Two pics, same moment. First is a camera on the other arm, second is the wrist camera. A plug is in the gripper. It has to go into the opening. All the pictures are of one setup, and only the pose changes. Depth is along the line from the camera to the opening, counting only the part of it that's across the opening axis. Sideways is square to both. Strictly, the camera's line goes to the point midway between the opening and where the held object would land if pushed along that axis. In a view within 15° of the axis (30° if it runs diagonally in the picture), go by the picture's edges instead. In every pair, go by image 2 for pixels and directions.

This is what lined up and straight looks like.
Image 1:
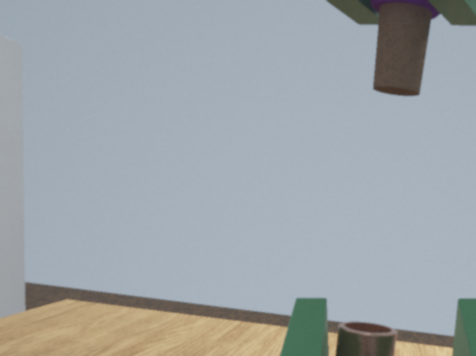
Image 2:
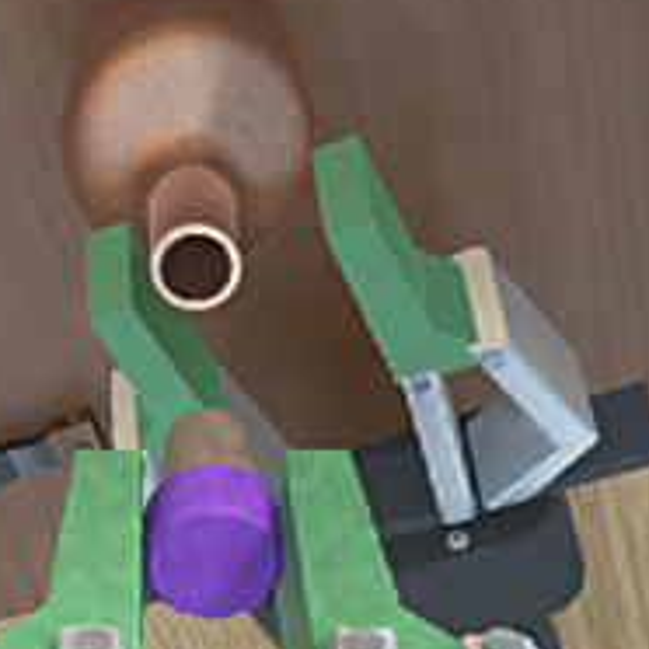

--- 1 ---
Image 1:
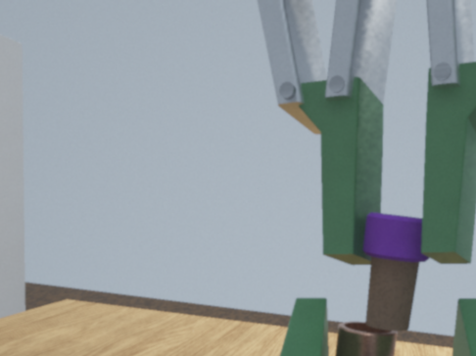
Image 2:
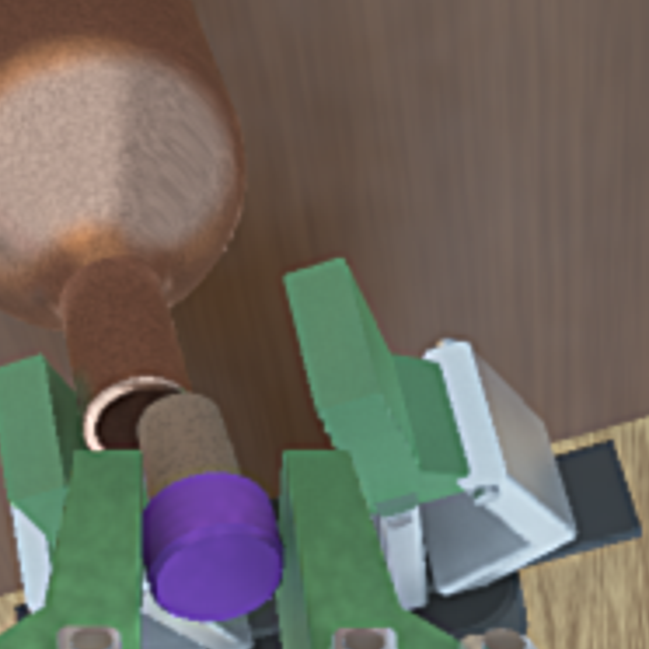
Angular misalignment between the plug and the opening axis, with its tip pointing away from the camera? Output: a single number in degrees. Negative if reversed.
0

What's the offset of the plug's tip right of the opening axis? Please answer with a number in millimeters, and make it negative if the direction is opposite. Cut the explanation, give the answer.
6

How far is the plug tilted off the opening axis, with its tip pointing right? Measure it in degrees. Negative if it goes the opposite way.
0

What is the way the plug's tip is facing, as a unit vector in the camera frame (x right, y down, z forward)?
[-0.16, -0.72, 0.68]

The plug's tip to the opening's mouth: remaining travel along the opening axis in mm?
2 mm

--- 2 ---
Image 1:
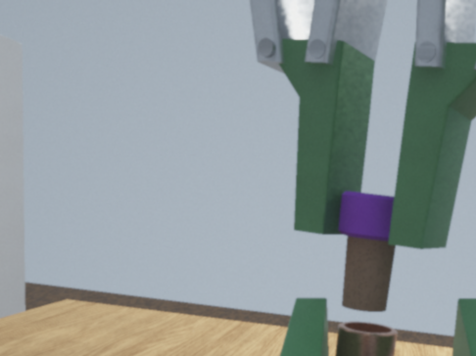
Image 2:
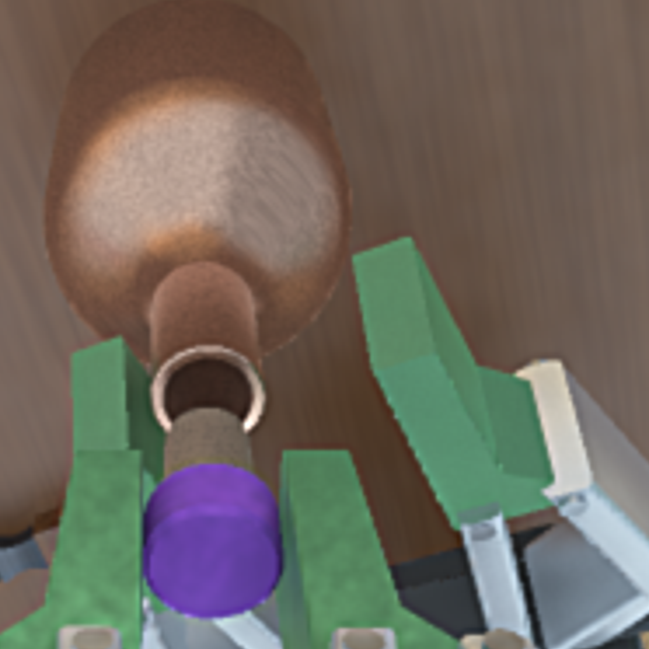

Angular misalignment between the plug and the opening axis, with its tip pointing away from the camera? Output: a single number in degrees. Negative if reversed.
0

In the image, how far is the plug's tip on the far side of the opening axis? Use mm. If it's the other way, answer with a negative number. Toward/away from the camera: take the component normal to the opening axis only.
4

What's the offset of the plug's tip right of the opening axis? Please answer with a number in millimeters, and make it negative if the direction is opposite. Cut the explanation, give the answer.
-1

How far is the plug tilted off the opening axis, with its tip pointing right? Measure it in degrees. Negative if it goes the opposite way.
0

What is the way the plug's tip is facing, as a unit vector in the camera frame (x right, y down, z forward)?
[0.00, -0.59, 0.81]

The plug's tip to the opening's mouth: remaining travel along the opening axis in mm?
6 mm

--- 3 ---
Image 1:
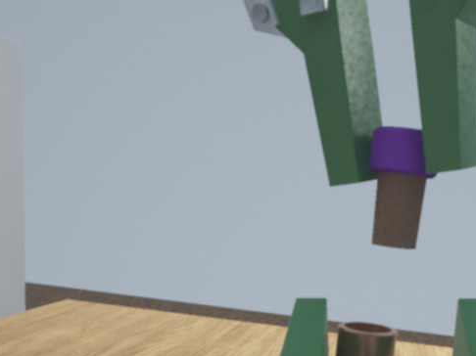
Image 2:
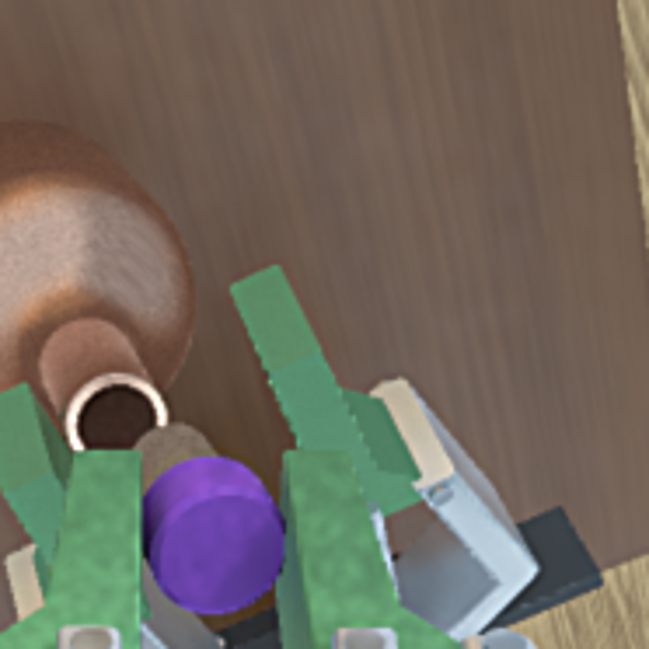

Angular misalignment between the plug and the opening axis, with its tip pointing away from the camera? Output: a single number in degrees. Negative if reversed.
0

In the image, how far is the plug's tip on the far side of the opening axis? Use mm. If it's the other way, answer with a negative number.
-1

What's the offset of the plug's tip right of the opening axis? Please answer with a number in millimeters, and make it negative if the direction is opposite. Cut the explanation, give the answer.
5

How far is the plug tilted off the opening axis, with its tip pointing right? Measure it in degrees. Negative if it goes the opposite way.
0

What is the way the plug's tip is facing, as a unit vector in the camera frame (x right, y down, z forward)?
[-0.21, -0.45, 0.87]

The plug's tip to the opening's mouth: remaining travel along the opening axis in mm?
24 mm

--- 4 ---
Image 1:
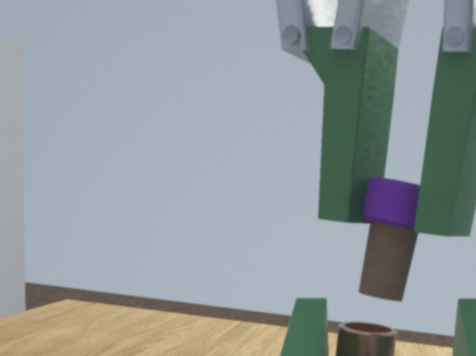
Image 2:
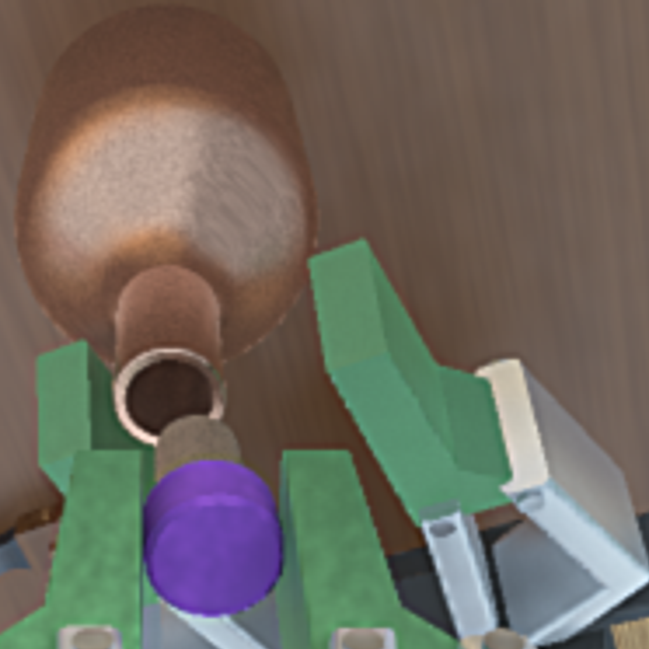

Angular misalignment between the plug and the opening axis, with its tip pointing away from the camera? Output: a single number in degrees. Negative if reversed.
4

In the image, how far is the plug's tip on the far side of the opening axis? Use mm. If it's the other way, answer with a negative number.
4

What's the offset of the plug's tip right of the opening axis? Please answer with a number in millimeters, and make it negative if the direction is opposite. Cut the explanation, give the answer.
4

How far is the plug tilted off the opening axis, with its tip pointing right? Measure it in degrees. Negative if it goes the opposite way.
-3

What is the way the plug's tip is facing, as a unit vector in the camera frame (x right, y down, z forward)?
[-0.06, -0.52, 0.85]

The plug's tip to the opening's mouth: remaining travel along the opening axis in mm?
10 mm
